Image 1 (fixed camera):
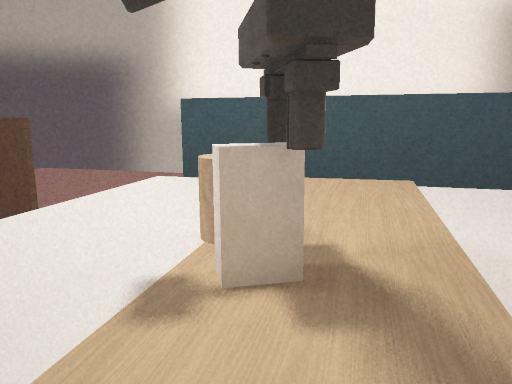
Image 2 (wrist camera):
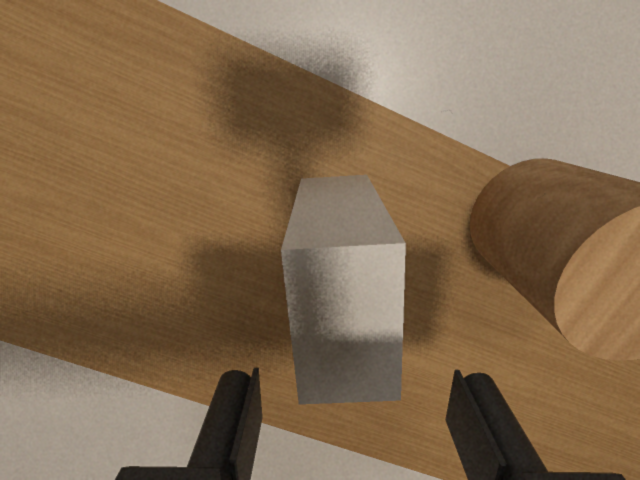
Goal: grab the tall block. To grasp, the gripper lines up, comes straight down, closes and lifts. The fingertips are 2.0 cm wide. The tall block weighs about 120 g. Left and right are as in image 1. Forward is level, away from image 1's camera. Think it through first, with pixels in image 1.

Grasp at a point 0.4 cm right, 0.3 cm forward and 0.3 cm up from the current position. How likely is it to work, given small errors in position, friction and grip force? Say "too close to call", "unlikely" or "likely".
Open fingertips: (287, 137) and (309, 143)
Their height above the table: 8.7 cm
Way in: clear.
Between the pads: nothing. They close 0.2 cm short of it.
Answer: unlikely
